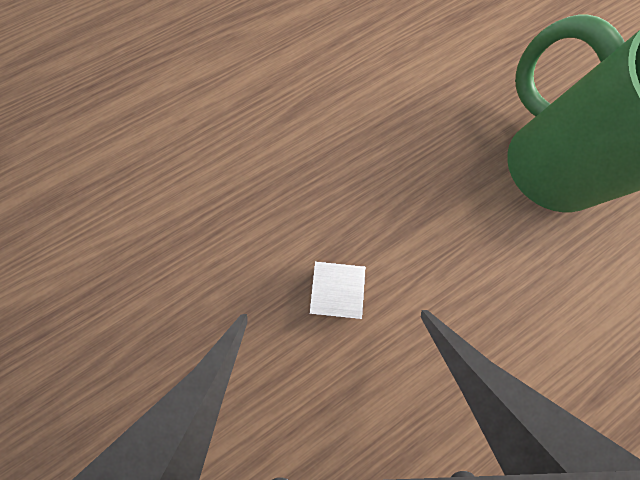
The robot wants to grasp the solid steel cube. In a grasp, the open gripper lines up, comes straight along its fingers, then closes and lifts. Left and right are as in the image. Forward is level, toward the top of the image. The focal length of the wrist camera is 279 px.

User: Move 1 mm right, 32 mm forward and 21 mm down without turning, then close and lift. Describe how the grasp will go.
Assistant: It's held firmly, and lifts cleanly.

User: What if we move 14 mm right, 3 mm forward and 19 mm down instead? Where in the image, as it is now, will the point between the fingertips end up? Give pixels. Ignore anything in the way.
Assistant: [357, 308]

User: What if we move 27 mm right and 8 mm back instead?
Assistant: [388, 332]

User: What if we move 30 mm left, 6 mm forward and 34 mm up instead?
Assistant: [263, 304]

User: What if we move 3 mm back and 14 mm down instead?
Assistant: [333, 320]

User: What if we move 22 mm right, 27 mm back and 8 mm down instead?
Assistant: [377, 368]

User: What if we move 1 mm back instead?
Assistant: [334, 316]

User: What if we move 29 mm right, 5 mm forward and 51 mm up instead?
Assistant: [432, 306]
